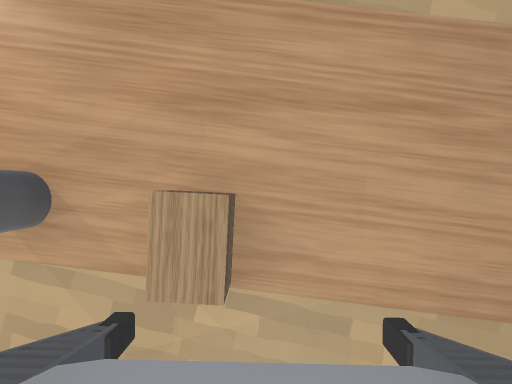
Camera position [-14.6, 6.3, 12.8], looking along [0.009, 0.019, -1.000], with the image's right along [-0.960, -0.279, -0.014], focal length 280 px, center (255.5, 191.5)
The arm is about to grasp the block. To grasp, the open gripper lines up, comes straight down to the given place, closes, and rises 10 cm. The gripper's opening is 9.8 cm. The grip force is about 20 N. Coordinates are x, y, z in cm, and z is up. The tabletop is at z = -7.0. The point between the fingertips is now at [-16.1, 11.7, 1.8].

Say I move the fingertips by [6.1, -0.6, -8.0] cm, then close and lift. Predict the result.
It's held firmly, and lifts cleanly.

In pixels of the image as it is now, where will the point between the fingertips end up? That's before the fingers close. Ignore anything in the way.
[175, 235]

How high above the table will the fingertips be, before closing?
0.8 cm

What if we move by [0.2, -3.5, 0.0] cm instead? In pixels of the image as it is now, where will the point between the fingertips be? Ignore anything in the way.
[277, 241]

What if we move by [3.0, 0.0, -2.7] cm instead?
[200, 283]
